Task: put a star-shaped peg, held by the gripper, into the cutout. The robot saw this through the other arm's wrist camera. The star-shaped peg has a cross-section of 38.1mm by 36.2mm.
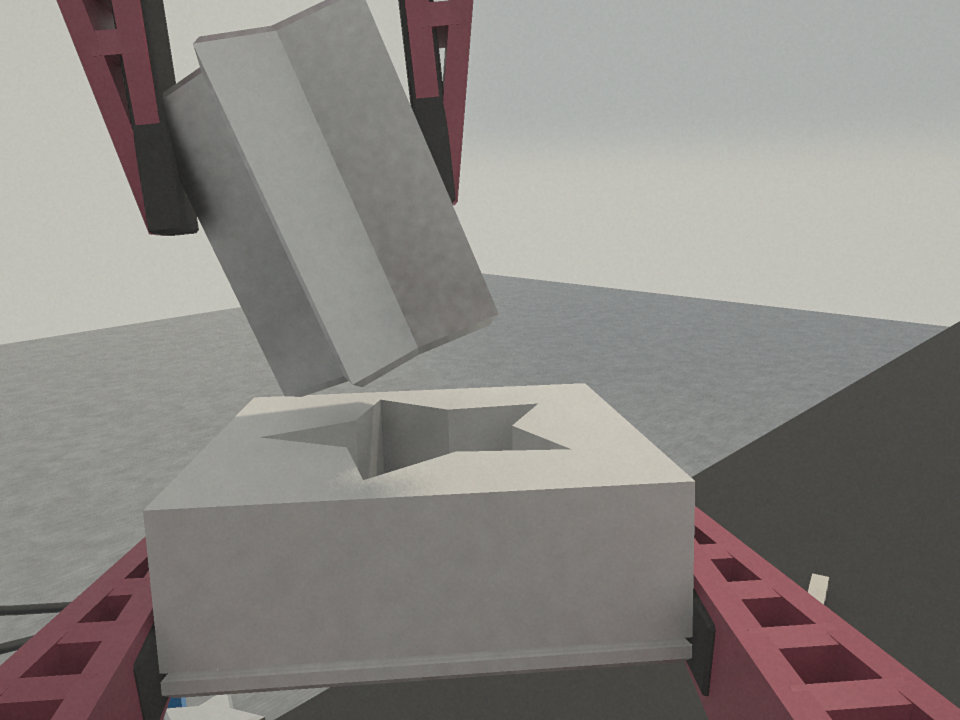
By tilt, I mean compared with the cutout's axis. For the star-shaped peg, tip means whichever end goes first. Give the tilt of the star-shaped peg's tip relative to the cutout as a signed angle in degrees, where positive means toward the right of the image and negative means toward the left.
+22°
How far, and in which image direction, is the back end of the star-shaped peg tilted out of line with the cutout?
22° to the left
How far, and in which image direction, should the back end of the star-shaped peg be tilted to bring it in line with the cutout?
22° to the right
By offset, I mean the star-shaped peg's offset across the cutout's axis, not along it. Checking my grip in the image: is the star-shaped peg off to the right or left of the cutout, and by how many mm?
Left, 2.9 mm
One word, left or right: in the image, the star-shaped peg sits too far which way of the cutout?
left
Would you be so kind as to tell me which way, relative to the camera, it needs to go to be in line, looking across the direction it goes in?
Toward the camera
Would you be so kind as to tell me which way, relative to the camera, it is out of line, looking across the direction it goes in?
Away from the camera
